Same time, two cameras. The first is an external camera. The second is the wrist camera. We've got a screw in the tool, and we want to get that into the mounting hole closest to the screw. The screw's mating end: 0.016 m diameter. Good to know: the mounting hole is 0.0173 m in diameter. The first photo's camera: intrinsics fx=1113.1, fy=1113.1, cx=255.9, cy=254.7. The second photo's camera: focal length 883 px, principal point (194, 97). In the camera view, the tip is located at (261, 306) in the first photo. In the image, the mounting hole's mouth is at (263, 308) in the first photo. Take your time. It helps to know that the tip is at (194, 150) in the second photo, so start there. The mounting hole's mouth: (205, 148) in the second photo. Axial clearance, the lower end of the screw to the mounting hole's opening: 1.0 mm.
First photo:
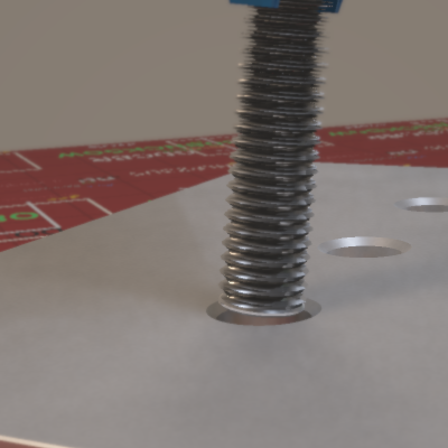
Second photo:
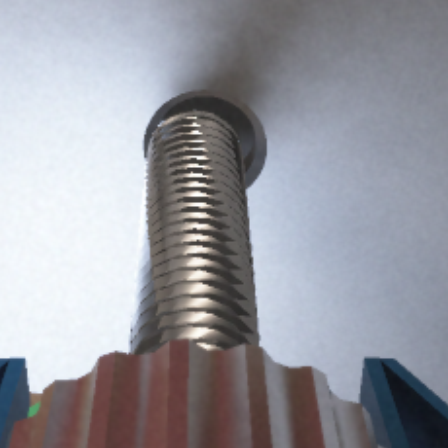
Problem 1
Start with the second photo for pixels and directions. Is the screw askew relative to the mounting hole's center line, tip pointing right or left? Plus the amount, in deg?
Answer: 3 deg left
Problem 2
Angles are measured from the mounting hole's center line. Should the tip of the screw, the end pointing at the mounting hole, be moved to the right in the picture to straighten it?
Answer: Yes
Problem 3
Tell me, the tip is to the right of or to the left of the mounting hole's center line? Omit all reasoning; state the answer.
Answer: Left
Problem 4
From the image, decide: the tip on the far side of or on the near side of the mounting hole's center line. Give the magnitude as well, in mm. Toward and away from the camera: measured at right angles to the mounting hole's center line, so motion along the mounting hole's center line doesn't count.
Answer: 0 mm
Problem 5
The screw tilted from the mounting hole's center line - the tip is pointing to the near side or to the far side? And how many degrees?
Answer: 6 deg to the near side
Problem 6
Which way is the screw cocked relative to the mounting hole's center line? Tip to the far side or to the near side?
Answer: Near side
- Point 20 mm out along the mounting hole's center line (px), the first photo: (261, 199)
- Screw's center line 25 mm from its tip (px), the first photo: (273, 167)
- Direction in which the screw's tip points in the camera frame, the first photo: [-0.08, 0.97, 0.21]
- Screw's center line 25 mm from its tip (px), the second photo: (194, 238)
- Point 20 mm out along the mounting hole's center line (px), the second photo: (200, 203)
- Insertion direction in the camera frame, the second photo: [0.04, -0.35, 0.94]
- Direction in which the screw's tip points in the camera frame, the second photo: [0.00, -0.45, 0.90]
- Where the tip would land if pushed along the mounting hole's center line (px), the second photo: (195, 148)
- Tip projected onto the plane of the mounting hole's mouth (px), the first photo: (261, 311)
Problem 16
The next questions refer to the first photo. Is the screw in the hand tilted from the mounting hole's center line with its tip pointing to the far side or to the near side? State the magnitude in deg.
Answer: 1 deg to the near side
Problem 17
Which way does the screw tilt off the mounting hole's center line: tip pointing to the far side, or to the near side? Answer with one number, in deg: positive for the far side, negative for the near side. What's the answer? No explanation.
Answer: -1
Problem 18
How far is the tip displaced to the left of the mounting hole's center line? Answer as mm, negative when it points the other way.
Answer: 0
